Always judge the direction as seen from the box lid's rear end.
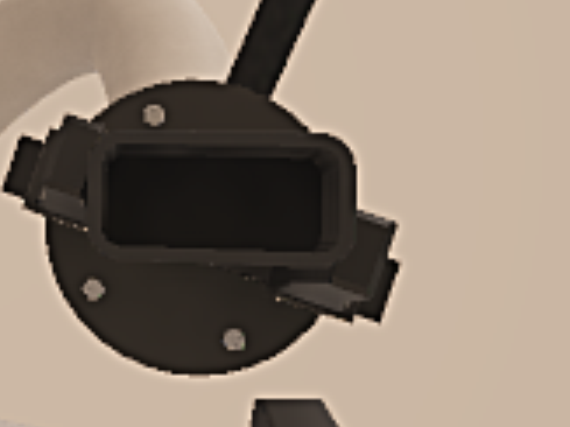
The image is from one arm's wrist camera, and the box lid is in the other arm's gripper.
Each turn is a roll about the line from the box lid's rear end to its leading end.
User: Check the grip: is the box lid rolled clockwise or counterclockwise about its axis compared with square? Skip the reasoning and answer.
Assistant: Clockwise
